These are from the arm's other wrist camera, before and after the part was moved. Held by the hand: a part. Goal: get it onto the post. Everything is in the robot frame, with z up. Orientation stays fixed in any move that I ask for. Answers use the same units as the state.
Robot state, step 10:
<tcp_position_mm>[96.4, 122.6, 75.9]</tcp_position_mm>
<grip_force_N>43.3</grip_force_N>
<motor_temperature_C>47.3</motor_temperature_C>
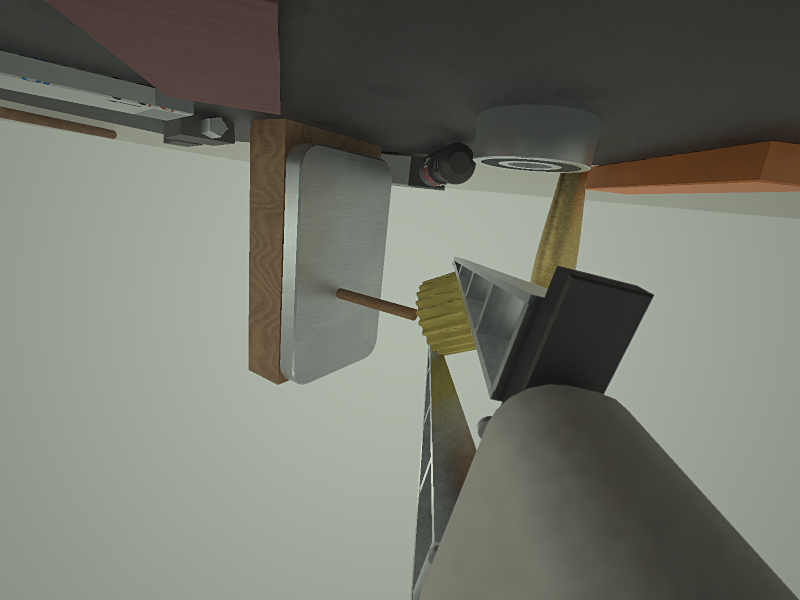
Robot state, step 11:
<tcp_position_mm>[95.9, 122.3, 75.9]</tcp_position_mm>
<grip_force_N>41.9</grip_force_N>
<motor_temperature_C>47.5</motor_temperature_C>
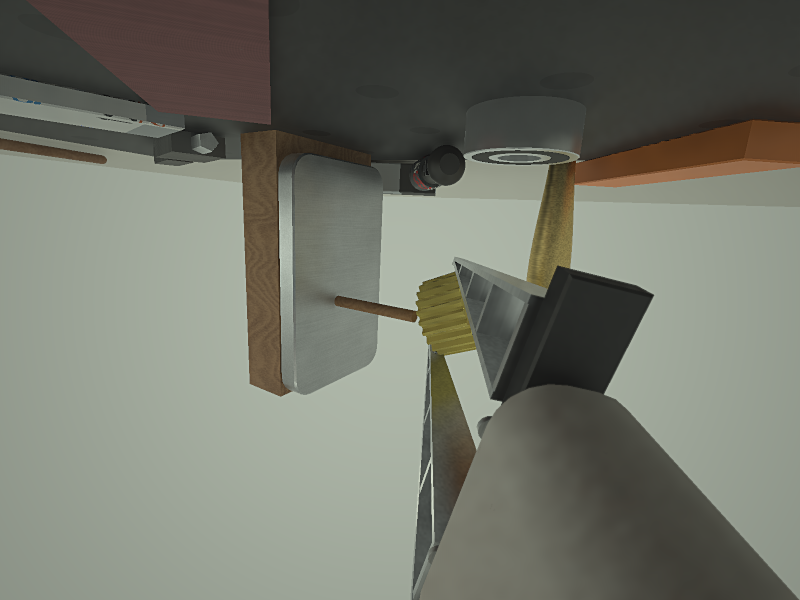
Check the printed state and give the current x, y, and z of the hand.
[95.9, 122.3, 75.9]
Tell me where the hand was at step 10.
[96.4, 122.6, 75.9]
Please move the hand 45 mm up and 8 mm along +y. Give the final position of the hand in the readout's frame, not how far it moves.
[95.9, 130.3, 120.9]
